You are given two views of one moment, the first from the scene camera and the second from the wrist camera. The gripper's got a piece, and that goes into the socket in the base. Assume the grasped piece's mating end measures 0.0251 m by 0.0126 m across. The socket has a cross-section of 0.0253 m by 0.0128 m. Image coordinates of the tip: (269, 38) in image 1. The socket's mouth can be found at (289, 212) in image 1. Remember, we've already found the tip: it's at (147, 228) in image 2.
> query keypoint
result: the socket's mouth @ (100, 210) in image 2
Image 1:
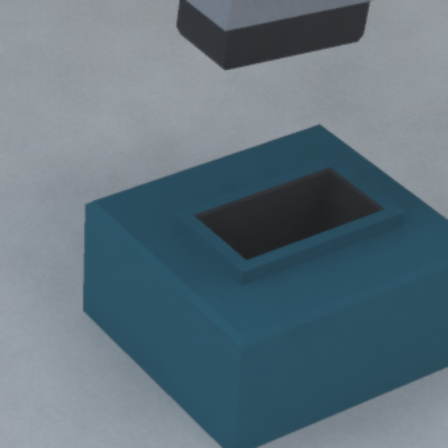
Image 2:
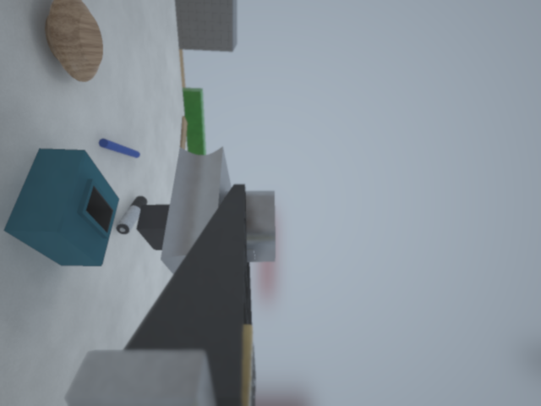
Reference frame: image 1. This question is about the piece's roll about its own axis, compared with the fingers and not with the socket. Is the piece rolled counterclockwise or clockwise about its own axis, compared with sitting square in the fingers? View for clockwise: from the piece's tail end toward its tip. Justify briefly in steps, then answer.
Across its tip, its midline runs from (202, 52) to (333, 24)
Square in the fingers, that would run from (189, 34) to (348, 41)
So it's rolled about 27° counterclockwise
Answer: counterclockwise

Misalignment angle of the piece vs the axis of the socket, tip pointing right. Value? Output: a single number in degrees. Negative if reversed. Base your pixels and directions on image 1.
-3

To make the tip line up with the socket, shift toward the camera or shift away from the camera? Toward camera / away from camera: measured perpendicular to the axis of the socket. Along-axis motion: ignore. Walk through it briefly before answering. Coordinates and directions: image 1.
Image 1: tip at (269, 38), socket at (289, 212)
Image 2: tip at (147, 228), socket at (100, 210)
Let g be the gap along the axis, d the offset away from image 1's camera, and s the offset to the right in image 1
s ≈ -5.5 mm
In image 1 it looks 25.2 mm out along the axis: 0.83 g + 0.56 d + 0.01 s = 25.2
In image 2 it looks 20.7 mm out along the axis: 0.91 g - 0.38 d - 0.17 s = 20.7
Solving: g = 25.0 mm, d = 8.0 mm
Answer: toward

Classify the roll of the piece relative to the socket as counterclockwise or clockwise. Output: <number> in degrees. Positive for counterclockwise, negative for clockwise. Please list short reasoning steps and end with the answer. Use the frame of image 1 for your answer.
Across its tip, its midline runs from (202, 52) to (333, 24)
Matched to the socket, that would run from (203, 53) to (332, 23)
So it's rolled about 2° clockwise
Answer: -2

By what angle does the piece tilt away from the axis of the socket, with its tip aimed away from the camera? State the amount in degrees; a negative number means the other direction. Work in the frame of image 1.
-2

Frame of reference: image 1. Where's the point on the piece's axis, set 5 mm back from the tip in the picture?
(274, 7)

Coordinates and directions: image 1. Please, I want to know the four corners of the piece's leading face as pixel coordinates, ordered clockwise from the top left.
(179, 34), (310, 7), (357, 41), (225, 70)

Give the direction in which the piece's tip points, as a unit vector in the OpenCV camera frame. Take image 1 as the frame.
[-0.08, 0.80, 0.60]

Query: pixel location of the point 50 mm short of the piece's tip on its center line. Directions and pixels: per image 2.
(249, 227)

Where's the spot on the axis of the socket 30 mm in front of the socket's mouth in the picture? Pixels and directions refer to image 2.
(161, 212)

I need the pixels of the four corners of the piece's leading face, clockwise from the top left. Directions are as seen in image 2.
(141, 205), (157, 228), (153, 249), (136, 229)

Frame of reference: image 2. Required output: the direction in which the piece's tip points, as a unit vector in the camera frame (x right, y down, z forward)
[-1.00, 0.01, 0.02]

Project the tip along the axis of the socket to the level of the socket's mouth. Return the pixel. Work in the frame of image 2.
(95, 227)

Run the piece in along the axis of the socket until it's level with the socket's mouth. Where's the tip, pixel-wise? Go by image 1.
(256, 180)

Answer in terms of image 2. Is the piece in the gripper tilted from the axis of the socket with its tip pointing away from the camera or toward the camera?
away

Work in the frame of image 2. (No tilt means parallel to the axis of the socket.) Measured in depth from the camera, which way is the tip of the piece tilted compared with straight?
Away from the camera

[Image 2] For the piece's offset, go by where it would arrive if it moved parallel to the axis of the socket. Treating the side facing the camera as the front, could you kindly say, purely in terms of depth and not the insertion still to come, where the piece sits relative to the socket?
In front of it

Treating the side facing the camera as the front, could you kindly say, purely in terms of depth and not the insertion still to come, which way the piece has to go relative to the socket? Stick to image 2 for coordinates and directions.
Toward the back
